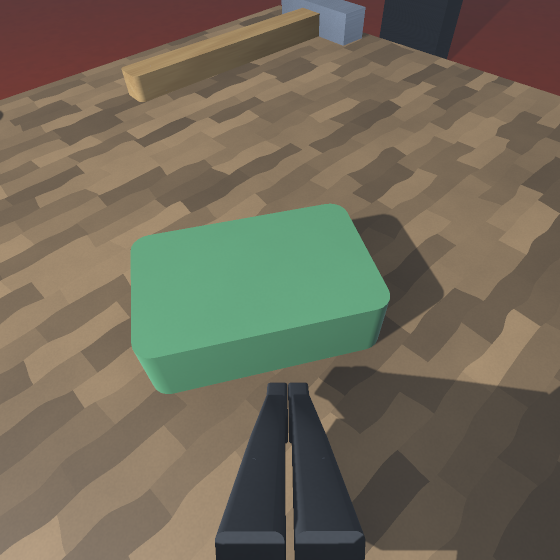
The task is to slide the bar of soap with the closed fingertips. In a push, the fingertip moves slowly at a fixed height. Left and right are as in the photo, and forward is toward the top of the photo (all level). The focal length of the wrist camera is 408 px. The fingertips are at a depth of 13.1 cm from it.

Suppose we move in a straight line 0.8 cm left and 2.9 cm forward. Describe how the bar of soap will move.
It slides along with almost no turn.

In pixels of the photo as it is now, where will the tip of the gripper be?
[266, 319]

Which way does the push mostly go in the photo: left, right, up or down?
up

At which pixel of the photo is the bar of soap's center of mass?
[255, 291]

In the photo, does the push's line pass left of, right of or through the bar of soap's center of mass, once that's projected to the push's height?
Through it

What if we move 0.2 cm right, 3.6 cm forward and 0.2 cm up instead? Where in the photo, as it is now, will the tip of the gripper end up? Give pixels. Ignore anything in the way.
[291, 300]

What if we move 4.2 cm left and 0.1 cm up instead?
[158, 394]

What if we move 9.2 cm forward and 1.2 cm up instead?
[285, 188]
